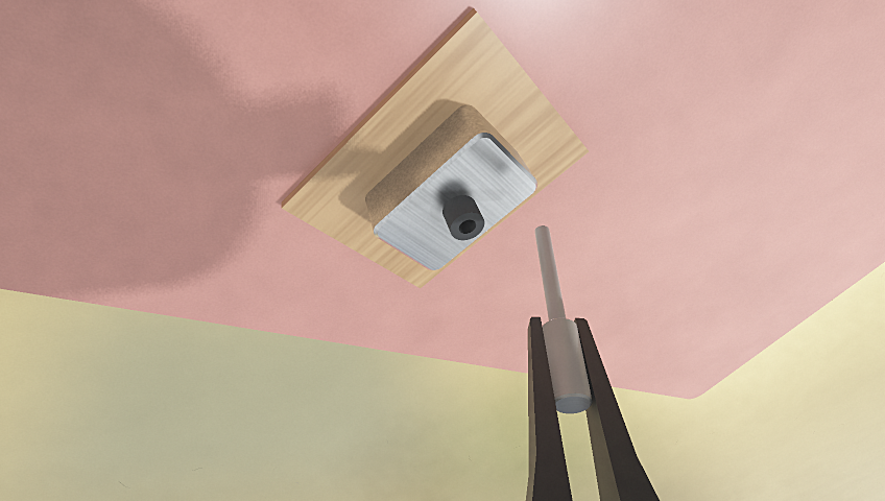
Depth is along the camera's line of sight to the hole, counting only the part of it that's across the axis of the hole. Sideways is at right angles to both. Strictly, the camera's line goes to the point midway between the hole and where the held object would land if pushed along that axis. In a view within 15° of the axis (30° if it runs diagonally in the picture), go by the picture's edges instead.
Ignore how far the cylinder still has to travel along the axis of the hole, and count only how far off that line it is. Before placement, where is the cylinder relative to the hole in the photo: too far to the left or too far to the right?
It's too far to the right.
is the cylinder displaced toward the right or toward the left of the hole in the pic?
toward the right
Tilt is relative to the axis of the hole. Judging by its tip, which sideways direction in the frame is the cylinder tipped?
Right
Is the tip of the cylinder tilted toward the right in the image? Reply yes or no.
yes
